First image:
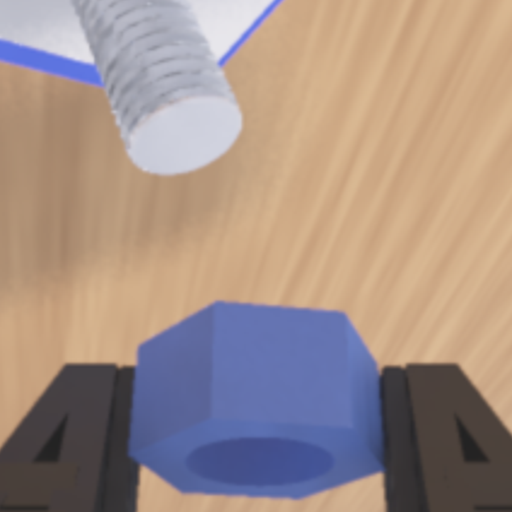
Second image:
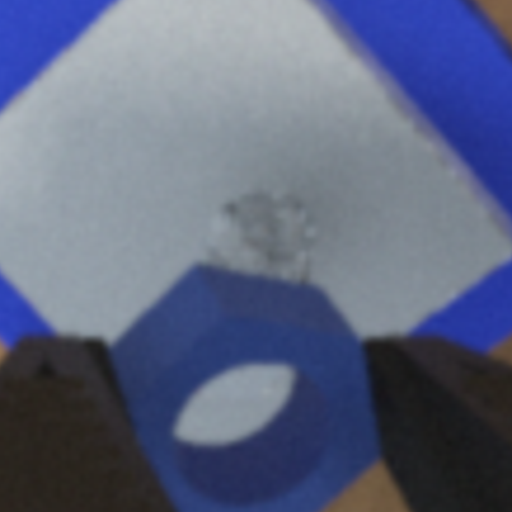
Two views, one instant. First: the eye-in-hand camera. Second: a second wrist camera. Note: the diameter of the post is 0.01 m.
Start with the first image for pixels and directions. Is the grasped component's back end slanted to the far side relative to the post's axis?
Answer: no
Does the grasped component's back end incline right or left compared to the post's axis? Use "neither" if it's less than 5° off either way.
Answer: left
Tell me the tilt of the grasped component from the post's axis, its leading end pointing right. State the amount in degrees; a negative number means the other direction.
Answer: 21
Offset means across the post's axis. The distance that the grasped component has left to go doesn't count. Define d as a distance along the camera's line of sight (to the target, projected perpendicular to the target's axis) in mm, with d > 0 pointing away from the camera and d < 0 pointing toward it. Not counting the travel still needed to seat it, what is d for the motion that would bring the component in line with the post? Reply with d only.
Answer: -5.0
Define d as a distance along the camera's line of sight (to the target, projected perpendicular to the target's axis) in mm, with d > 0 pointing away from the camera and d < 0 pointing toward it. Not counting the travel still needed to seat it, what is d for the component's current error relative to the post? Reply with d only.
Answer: 5.0
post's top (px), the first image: (187, 139)
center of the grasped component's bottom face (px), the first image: (259, 351)
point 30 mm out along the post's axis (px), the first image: (335, 491)
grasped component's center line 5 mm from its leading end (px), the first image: (259, 415)
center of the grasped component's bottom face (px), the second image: (220, 378)
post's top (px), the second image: (232, 348)
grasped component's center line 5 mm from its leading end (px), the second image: (238, 411)
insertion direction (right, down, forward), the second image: [0.27, -0.47, 0.84]
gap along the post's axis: 17.2 mm
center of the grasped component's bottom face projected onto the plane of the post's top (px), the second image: (245, 289)
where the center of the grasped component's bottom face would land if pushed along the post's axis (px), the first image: (187, 175)
